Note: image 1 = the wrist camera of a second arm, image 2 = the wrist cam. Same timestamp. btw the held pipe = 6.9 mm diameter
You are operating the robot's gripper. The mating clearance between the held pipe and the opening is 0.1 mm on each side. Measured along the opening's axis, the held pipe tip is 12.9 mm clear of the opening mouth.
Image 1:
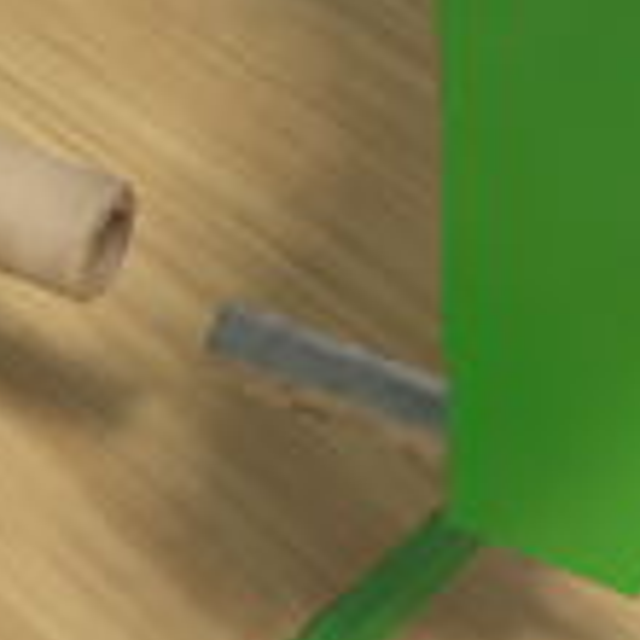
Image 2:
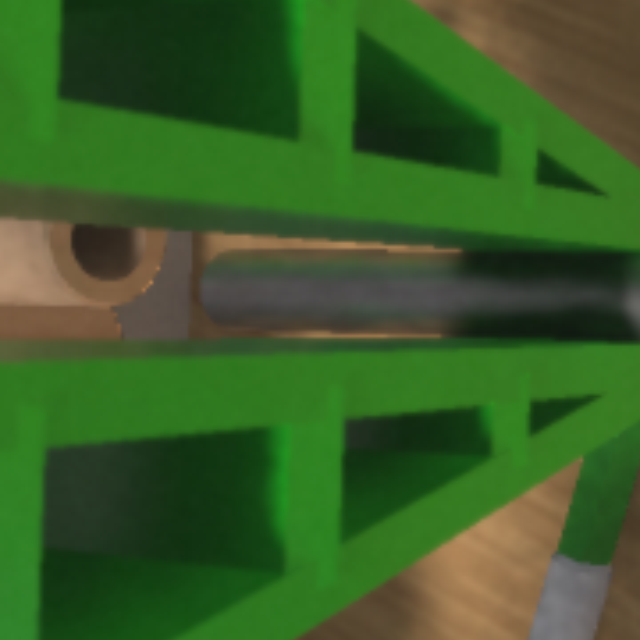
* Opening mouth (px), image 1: (108, 244)
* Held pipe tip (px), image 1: (218, 336)
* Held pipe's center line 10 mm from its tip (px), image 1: (323, 377)
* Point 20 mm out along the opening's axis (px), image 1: (313, 321)
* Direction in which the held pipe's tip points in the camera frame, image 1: [-0.87, -0.36, 0.34]
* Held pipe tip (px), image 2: (235, 289)
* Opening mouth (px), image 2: (109, 240)
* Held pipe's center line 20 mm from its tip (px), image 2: (421, 293)
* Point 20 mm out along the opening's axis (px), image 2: (283, 240)
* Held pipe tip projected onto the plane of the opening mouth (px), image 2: (126, 287)
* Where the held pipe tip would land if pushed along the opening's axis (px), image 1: (87, 286)
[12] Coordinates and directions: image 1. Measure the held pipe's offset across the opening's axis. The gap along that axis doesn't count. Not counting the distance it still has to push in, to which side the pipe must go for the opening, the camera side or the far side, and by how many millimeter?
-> To the far side, 1.6 mm.
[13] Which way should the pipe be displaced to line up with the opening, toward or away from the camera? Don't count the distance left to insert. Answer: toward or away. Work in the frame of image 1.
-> away
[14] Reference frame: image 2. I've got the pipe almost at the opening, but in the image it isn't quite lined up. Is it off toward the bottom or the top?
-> bottom
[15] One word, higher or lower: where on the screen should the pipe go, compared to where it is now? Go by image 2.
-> higher
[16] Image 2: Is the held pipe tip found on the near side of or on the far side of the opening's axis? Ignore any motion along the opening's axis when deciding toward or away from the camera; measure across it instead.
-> Far side
